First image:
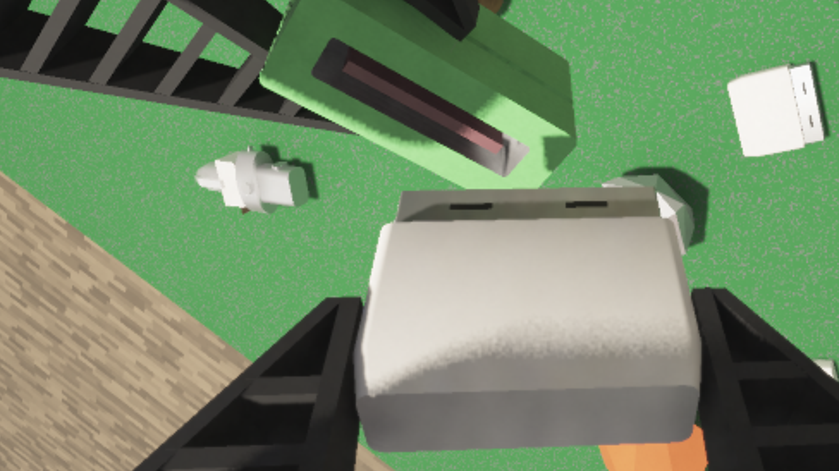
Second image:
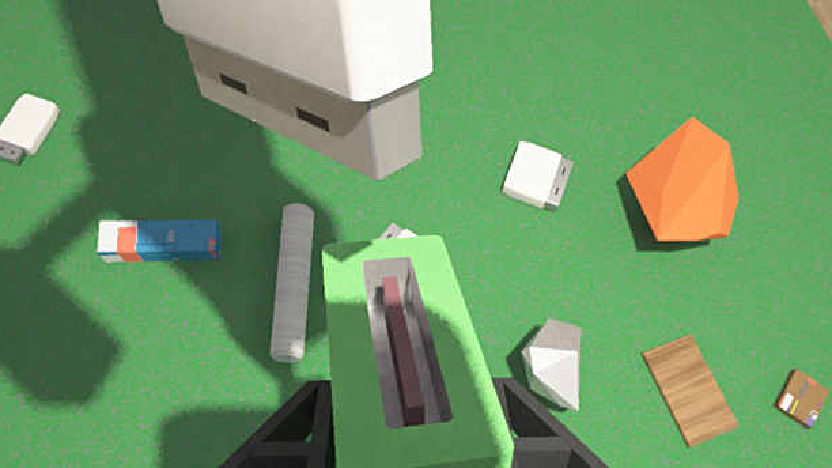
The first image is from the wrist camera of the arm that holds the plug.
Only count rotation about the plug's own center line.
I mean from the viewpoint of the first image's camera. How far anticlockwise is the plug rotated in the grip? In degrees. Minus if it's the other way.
1

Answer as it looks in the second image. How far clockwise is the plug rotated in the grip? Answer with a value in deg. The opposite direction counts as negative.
-1

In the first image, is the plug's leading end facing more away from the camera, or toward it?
Away
